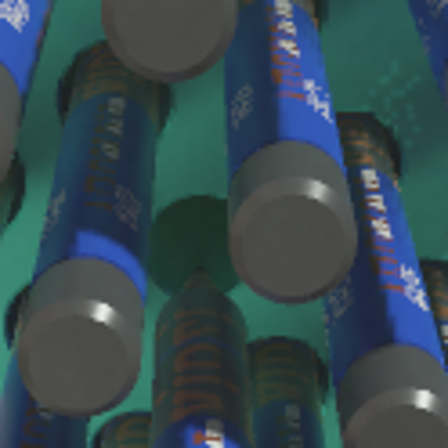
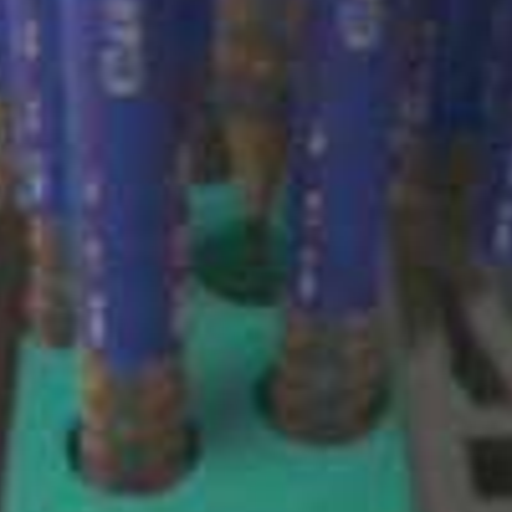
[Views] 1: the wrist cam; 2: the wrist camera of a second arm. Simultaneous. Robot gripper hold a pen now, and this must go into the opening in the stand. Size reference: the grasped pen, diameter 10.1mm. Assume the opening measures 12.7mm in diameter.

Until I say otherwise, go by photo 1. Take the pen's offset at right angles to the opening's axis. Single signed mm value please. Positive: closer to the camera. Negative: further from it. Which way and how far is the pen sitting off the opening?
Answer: -1
